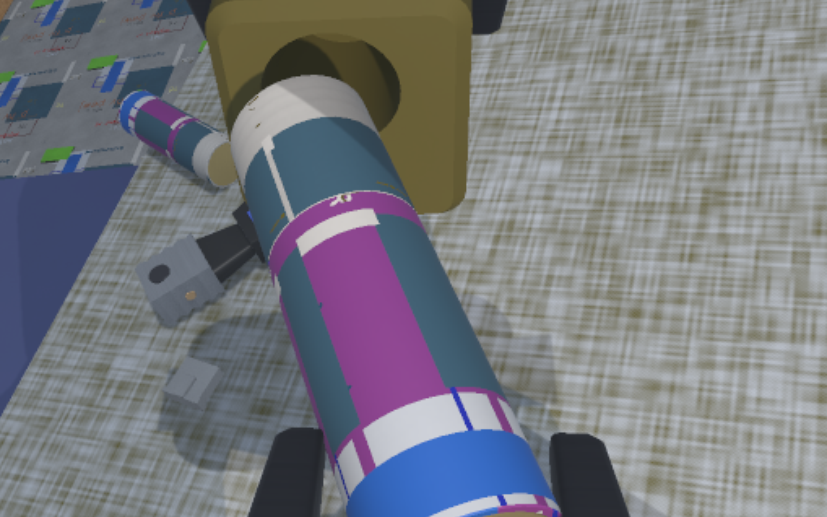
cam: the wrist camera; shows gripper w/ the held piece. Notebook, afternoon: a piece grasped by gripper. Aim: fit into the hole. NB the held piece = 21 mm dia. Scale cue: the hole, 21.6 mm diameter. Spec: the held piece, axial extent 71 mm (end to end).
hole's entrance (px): [330, 92]
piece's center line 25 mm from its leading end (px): [346, 251]
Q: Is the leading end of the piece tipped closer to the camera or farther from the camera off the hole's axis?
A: farther
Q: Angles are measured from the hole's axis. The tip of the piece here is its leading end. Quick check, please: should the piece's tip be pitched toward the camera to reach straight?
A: Yes
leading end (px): [299, 133]
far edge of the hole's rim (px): [323, 145]
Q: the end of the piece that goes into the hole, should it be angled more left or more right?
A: right
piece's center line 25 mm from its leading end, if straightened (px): [281, 259]
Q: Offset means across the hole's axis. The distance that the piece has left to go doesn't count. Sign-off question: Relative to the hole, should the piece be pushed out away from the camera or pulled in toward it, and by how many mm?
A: In toward the camera, 0.7 mm
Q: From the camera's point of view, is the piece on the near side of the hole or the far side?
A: The far side.
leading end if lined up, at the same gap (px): [325, 133]
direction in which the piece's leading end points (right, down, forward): [-0.25, -0.74, 0.62]
